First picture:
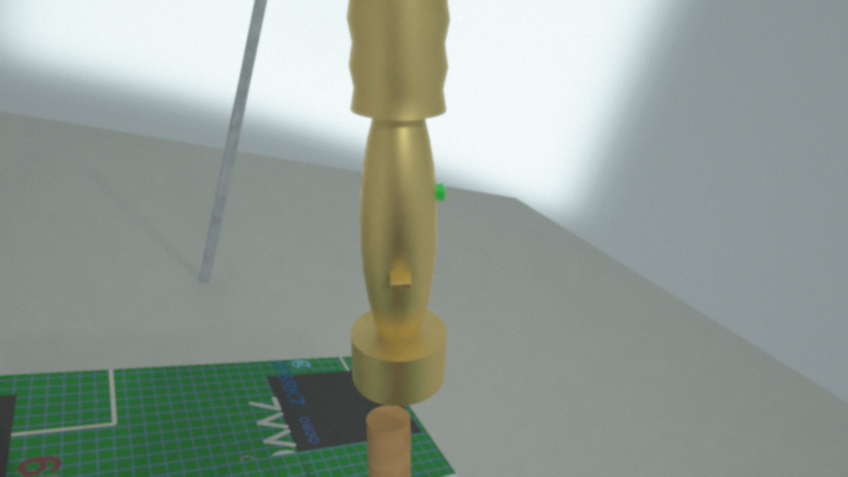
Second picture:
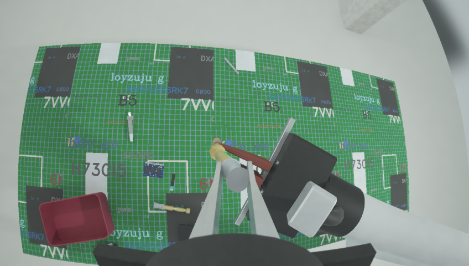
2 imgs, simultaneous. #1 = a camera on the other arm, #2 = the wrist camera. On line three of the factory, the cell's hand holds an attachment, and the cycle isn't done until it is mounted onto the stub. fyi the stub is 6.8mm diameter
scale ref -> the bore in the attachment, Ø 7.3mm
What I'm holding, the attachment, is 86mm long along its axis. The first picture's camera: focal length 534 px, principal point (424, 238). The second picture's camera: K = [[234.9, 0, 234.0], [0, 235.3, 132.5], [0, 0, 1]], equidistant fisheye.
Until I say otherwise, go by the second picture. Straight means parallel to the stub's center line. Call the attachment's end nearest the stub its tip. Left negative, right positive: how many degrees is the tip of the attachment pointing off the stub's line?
-8°

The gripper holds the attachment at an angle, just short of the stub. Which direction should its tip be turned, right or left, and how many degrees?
Right, 8 degrees

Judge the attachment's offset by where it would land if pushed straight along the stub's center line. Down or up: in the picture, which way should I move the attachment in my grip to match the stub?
down

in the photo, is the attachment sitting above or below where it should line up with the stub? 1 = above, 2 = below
1

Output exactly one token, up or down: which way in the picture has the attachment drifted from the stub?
up

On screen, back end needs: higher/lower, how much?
Higher, 4°
